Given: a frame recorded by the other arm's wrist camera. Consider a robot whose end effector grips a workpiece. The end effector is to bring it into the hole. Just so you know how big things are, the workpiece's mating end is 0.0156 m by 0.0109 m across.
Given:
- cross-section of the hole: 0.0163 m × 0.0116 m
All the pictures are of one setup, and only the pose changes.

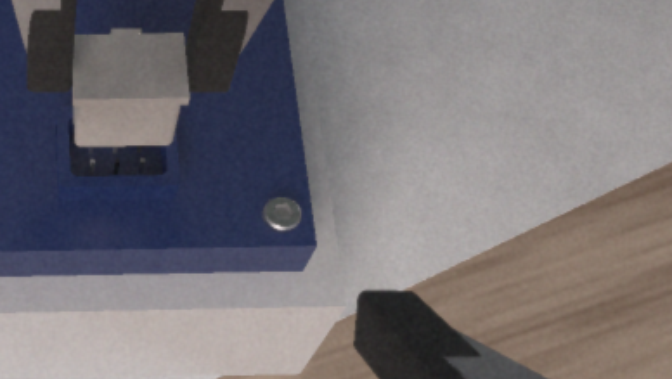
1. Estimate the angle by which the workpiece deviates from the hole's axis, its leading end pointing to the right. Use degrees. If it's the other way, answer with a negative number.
0

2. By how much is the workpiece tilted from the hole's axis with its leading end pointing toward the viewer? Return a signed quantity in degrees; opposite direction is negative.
0

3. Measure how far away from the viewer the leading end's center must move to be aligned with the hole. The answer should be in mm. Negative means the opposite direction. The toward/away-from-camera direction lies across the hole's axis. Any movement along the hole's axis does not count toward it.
0

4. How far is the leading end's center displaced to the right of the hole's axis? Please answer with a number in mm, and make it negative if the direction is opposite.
0

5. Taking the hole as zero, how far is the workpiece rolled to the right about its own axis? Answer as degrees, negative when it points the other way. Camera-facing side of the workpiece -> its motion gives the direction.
0

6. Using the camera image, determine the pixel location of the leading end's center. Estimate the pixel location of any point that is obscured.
(122, 117)

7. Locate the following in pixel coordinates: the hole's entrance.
(117, 145)

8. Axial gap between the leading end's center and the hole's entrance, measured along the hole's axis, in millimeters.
10 mm

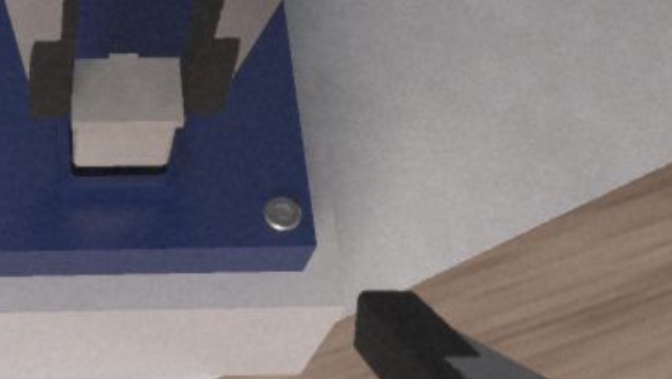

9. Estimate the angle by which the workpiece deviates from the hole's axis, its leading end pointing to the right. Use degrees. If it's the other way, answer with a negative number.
0

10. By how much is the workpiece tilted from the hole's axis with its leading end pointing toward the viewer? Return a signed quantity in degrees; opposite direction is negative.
0

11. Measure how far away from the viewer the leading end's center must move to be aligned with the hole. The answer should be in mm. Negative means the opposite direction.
0

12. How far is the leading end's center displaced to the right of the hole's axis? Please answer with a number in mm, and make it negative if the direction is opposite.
0

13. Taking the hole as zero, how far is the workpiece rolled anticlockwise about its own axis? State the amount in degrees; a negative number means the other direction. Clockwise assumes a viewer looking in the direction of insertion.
0

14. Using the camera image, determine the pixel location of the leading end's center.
(119, 137)

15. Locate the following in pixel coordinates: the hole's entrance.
(117, 145)

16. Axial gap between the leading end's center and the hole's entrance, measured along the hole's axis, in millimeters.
3 mm

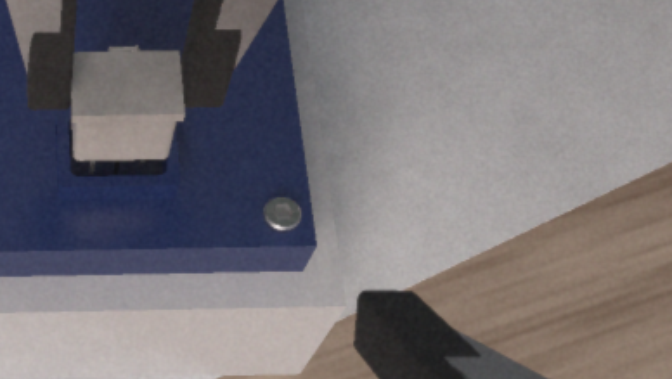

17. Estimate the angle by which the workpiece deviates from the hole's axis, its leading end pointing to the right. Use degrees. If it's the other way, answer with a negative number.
0

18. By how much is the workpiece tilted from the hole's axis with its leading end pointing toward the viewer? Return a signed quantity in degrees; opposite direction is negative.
0

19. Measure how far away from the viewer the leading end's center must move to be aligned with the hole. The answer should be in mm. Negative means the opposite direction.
0

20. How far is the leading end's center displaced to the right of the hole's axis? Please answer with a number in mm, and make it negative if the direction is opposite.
0

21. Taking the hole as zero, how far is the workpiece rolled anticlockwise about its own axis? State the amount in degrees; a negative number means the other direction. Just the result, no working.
0

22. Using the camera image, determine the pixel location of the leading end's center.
(119, 131)

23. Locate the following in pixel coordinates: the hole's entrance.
(117, 145)

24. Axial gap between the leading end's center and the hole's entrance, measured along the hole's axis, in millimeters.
5 mm

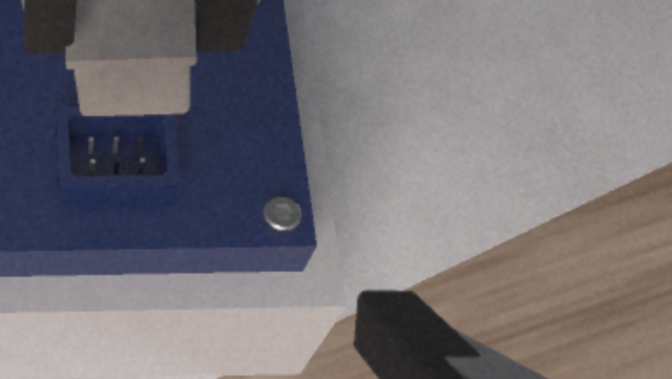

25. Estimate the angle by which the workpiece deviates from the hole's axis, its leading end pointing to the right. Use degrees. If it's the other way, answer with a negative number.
+7

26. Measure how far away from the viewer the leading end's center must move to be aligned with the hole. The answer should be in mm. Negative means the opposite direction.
+5

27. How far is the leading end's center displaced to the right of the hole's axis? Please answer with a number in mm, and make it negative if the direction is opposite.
+1

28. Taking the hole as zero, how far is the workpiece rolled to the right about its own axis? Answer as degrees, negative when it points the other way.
-3

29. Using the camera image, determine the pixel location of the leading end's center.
(134, 83)

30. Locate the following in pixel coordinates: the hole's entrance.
(117, 145)

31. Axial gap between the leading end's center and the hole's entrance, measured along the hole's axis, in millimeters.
28 mm

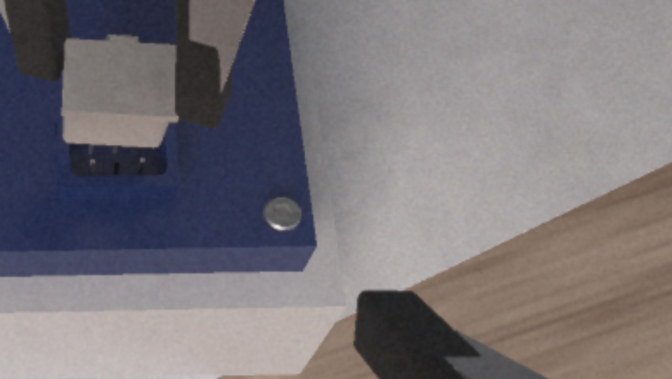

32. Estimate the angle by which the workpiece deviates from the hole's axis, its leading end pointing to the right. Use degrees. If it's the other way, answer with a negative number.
-3

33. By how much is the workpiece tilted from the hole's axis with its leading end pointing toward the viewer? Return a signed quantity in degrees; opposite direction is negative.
-10

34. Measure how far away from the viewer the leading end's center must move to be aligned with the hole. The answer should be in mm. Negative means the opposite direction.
+1

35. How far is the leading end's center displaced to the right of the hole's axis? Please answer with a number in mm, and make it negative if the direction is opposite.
-2

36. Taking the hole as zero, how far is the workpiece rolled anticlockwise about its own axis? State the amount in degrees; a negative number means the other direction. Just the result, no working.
-4

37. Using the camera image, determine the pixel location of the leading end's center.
(112, 113)

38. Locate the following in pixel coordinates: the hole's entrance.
(117, 145)

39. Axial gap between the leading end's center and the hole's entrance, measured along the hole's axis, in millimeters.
12 mm

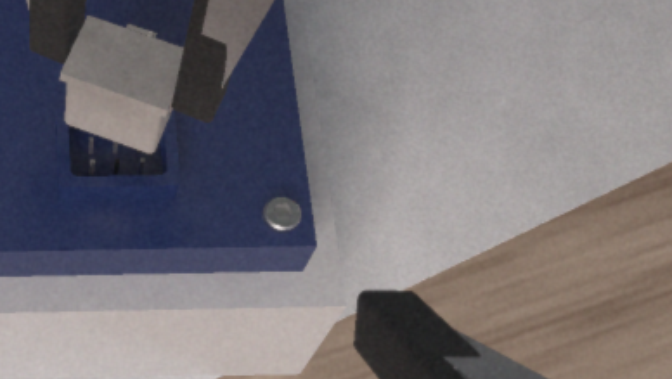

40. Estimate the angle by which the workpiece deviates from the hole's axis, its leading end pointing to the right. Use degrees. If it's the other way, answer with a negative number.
0

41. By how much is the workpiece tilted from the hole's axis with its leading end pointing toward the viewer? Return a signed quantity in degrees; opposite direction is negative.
0

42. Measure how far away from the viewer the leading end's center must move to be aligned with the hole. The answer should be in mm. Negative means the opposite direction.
-2

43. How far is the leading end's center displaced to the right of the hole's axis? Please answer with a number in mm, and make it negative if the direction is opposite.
0

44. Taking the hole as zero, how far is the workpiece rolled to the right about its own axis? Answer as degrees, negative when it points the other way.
-24

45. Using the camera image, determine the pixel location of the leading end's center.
(119, 112)

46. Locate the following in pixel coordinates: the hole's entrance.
(117, 145)

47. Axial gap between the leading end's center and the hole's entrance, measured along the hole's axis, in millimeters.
8 mm

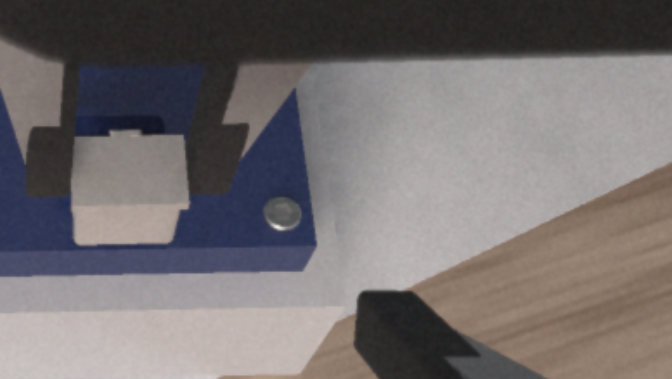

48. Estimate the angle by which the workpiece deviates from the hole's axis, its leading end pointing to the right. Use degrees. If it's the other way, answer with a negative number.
0

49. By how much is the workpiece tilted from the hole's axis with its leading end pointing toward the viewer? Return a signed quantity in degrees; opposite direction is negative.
-1

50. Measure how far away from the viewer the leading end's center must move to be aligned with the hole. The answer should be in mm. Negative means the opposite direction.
+15

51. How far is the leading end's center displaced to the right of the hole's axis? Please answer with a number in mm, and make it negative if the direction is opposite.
+2

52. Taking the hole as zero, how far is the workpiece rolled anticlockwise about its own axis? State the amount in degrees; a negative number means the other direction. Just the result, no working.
0

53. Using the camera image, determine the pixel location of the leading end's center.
(121, 213)

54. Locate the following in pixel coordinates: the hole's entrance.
(117, 145)

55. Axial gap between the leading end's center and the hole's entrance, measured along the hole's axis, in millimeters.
5 mm

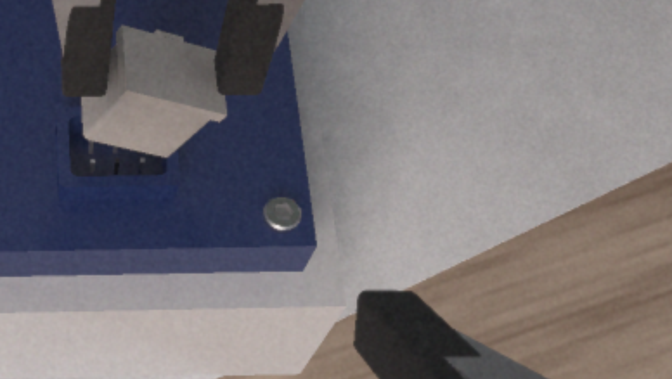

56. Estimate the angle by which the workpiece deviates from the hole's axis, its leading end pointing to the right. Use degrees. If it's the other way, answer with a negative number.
-24

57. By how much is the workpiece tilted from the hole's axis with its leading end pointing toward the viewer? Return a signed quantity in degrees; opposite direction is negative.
+6

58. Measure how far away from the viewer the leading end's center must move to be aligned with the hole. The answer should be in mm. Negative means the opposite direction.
+2

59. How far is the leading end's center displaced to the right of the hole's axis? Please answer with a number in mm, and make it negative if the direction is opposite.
+1

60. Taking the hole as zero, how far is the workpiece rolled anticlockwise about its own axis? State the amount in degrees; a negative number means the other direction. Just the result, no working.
0

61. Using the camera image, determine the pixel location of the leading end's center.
(124, 119)

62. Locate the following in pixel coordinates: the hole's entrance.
(117, 145)

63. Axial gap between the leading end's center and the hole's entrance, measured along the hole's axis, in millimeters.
12 mm
